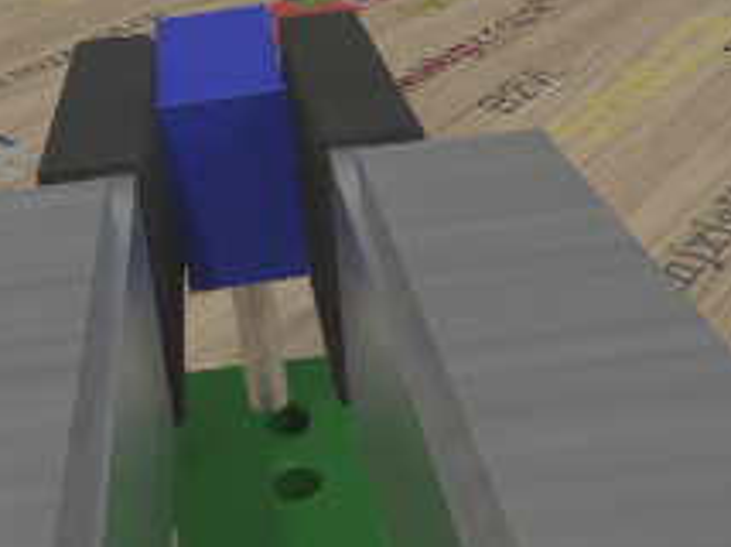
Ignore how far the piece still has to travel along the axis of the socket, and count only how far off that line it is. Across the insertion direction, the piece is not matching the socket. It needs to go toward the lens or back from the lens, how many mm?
Toward the lens, 1.5 mm.
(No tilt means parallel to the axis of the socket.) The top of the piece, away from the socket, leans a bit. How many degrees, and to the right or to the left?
2.3° to the left
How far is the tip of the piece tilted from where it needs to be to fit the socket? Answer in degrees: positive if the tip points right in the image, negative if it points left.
+2.3°
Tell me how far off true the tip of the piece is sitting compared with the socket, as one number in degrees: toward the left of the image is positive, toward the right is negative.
-2.3°
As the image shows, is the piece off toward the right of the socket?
No
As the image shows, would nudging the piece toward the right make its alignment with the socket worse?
No
